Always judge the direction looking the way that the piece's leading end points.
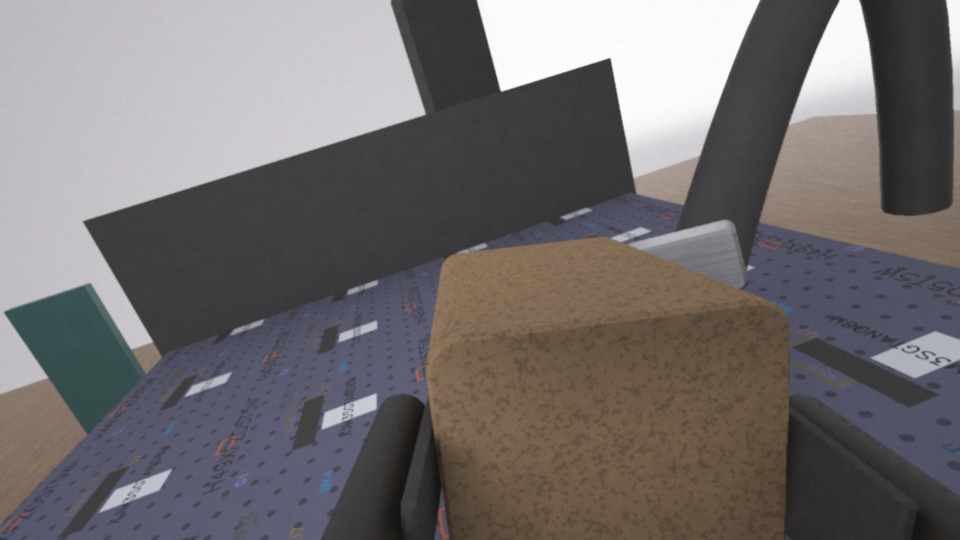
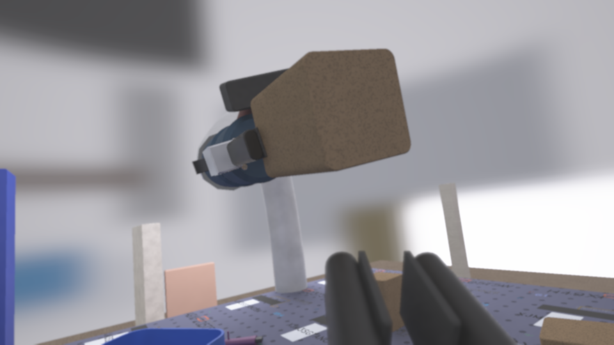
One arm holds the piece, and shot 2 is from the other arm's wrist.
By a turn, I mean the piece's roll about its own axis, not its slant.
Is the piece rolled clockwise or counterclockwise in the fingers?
counterclockwise
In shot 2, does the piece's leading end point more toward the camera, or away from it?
toward
